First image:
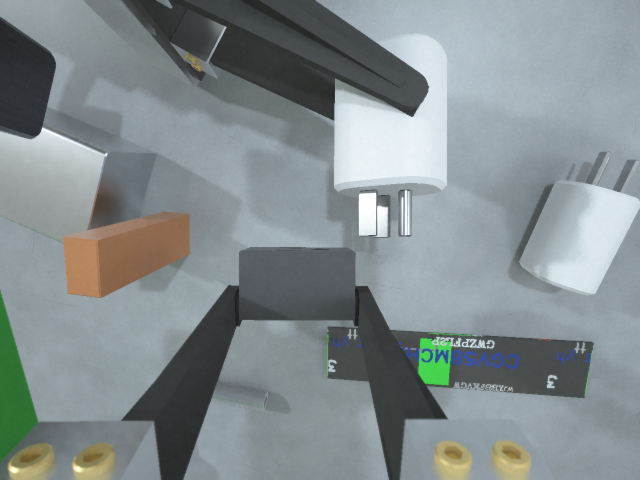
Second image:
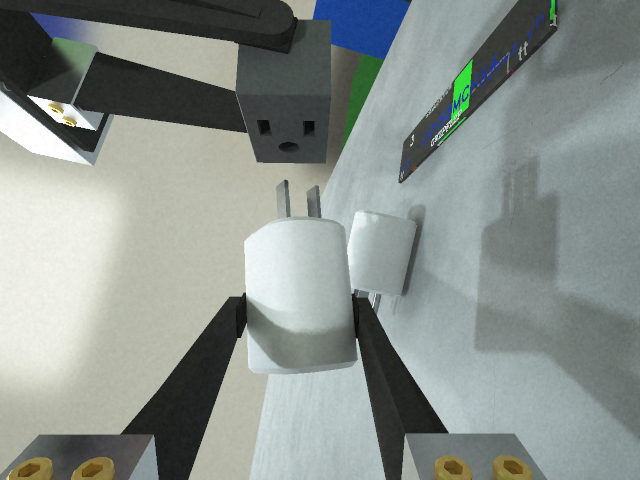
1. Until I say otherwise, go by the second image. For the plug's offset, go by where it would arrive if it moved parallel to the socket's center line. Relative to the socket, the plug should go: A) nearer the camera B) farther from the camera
A
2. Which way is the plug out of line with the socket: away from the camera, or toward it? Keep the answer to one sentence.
It is out of line away from the camera.
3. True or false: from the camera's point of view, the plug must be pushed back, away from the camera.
False
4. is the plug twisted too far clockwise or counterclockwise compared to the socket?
clockwise
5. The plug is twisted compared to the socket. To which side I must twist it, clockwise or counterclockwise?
Counterclockwise
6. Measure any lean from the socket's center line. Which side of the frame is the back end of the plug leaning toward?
Right
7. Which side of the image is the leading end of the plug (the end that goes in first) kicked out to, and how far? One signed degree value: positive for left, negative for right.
5°
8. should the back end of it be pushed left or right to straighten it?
left
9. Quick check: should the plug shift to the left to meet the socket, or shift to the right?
It should shift to the left.
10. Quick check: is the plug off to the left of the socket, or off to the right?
It's off to the right.
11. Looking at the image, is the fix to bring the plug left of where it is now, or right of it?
The fix is to bring it left.
